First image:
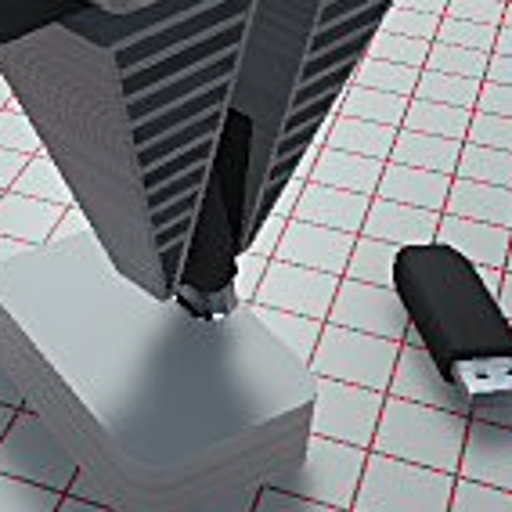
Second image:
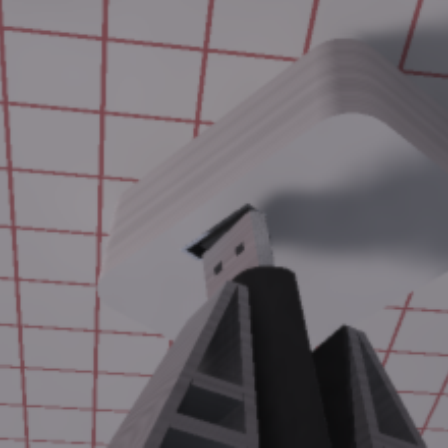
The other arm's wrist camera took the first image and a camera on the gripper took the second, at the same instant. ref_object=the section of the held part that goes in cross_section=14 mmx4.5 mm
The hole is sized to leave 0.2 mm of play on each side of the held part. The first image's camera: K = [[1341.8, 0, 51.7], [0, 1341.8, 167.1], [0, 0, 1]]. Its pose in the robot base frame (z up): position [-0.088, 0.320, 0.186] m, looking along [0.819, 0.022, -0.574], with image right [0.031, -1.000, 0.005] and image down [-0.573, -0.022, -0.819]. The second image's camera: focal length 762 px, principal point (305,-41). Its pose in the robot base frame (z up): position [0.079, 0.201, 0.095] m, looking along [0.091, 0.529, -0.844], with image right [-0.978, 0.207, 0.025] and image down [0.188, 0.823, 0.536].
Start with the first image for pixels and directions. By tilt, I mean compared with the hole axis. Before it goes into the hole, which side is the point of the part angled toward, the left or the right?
It's angled toward the right.
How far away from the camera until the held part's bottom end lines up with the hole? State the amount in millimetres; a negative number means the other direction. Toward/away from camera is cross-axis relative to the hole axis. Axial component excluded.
2.1
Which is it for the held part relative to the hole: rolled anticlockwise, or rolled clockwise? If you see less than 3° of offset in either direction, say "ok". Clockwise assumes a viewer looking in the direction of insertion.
anticlockwise
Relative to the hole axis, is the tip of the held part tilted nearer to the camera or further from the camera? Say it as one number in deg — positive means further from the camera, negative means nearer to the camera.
10
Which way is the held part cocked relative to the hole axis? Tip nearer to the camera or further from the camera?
further
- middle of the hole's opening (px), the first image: (189,296)
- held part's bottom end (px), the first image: (203,297)
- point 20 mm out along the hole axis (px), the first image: (196,214)
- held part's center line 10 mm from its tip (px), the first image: (195,262)
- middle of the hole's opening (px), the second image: (227,236)
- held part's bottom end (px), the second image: (237,233)
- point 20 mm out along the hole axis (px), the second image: (218,358)
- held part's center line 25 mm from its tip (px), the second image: (265,410)
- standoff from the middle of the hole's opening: 1.9 mm
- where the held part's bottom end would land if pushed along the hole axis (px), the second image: (237,223)
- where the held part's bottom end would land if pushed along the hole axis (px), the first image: (203,305)
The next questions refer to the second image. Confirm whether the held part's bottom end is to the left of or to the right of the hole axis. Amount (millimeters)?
right, 1.5 mm
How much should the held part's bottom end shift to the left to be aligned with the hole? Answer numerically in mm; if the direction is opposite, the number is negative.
1.5
